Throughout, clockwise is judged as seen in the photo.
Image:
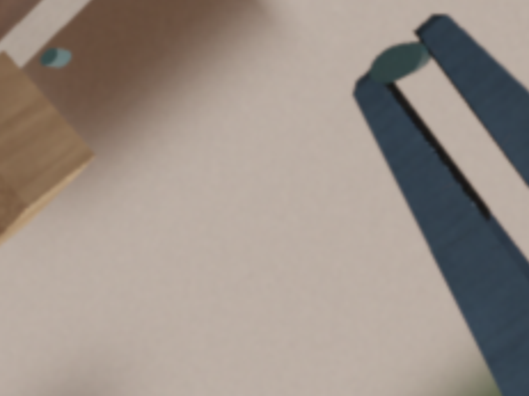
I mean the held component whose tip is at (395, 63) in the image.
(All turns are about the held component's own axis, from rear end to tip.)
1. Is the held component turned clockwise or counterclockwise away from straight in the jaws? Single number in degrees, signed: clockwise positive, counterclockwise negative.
+14

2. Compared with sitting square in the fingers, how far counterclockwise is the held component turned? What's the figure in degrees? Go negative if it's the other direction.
-14
